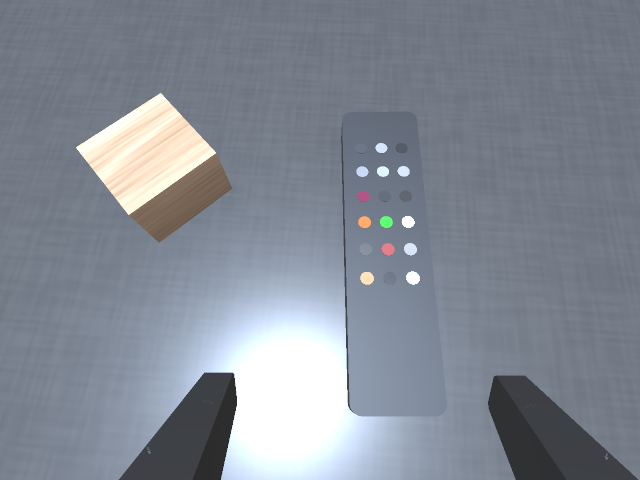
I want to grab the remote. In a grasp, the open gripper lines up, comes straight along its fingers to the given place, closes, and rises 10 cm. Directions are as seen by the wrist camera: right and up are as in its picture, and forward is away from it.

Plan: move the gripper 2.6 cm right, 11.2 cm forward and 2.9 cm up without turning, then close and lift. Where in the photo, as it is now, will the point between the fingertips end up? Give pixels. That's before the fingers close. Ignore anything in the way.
[388, 259]

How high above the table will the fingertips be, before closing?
1.3 cm

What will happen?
It's held firmly, and lifts cleanly.

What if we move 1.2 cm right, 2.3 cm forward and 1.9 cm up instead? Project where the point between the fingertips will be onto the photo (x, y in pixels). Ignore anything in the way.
[392, 303]

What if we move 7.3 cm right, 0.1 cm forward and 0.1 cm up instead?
[627, 381]

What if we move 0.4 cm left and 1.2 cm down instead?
[346, 431]

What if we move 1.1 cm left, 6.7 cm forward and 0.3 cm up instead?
[321, 325]

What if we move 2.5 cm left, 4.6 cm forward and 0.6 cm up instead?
[285, 327]

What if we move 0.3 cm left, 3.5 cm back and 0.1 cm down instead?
[368, 460]

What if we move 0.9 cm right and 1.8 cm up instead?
[395, 321]
